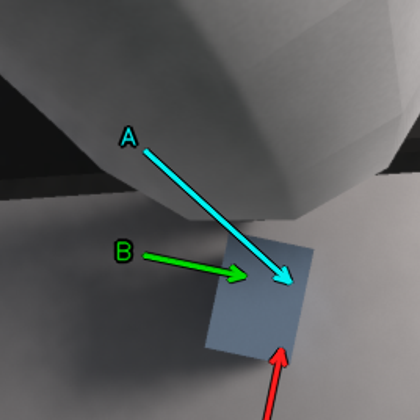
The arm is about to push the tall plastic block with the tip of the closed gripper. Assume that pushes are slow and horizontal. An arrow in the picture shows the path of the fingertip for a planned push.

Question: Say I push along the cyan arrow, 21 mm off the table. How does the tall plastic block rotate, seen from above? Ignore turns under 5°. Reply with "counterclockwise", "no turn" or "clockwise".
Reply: clockwise
